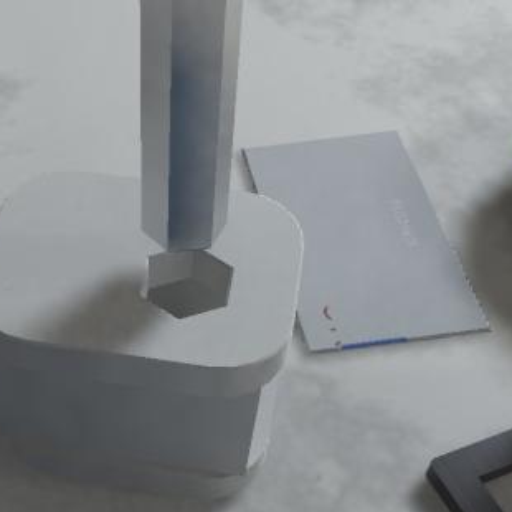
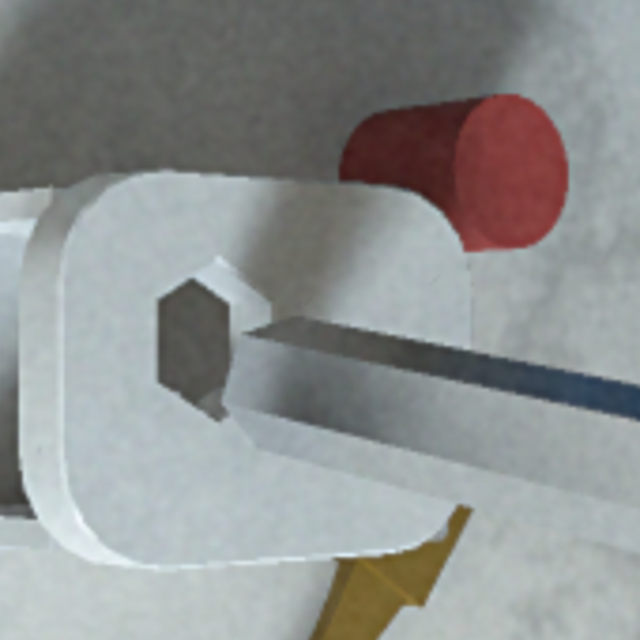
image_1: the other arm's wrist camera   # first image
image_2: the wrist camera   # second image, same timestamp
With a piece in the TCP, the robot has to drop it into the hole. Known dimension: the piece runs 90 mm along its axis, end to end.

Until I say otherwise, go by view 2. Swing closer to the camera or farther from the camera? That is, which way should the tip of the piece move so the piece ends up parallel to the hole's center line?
Farther
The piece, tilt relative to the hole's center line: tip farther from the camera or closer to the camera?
Closer
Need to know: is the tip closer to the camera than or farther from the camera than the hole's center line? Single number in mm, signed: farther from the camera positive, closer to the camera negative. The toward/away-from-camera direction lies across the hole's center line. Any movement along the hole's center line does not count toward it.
1
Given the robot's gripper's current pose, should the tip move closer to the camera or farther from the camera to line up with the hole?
Closer
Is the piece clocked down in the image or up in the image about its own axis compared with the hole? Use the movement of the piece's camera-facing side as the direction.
Up
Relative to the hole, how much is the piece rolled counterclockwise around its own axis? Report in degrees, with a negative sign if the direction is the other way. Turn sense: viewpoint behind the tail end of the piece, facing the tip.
-13
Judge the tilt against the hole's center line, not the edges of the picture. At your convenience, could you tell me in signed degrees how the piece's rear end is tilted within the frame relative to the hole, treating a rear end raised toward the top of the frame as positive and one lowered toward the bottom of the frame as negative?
-8°
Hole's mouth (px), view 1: (186, 281)
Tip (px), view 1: (183, 231)
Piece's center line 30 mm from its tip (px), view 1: (189, 55)
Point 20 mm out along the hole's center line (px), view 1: (192, 190)
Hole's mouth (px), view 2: (218, 339)
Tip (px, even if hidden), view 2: (270, 380)
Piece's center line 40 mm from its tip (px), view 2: (554, 448)
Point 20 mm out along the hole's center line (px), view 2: (339, 337)
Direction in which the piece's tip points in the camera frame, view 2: [-0.71, -0.15, 0.68]
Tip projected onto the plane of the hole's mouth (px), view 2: (229, 380)
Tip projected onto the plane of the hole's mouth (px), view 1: (182, 261)
